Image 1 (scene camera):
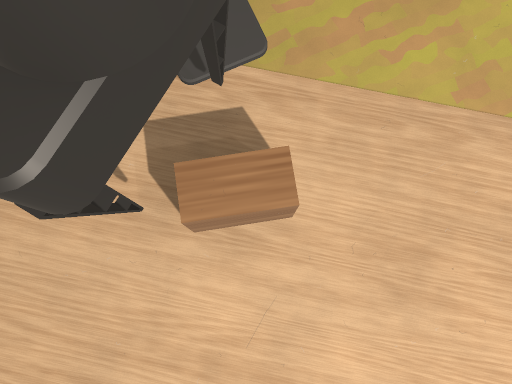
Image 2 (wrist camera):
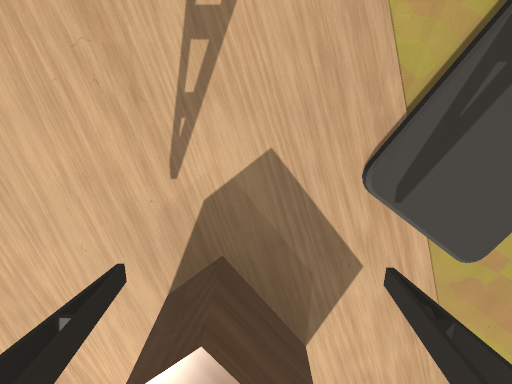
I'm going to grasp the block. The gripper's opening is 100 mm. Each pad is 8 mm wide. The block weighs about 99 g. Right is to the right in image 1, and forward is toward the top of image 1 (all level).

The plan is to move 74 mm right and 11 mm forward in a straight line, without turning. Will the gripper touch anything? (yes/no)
yes
